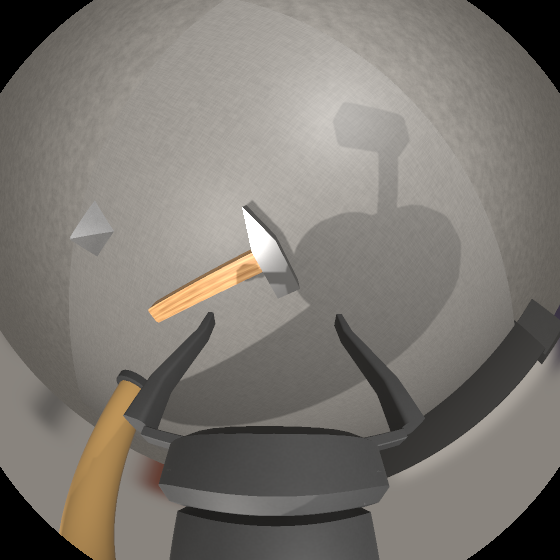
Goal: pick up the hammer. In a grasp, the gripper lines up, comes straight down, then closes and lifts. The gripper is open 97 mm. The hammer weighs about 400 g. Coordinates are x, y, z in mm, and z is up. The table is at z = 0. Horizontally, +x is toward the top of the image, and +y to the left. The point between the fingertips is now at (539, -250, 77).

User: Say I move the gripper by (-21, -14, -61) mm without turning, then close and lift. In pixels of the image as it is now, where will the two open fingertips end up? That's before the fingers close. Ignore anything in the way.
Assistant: (243, 303) and (331, 304)

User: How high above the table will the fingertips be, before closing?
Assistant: 16 mm

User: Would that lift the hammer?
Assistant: No

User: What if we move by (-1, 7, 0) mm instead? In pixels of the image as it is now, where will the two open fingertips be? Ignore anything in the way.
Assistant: (206, 319) and (326, 321)
